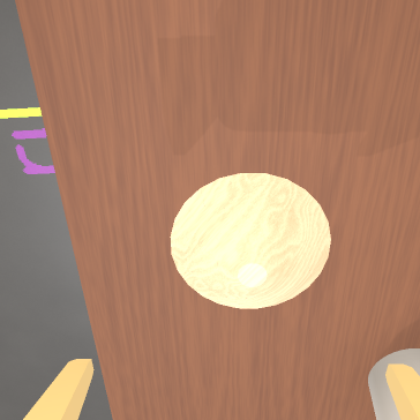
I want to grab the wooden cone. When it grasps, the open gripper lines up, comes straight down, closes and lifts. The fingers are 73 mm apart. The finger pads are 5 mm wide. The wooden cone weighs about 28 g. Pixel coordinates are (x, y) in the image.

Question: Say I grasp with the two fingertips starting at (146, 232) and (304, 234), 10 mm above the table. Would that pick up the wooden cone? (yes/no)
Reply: no
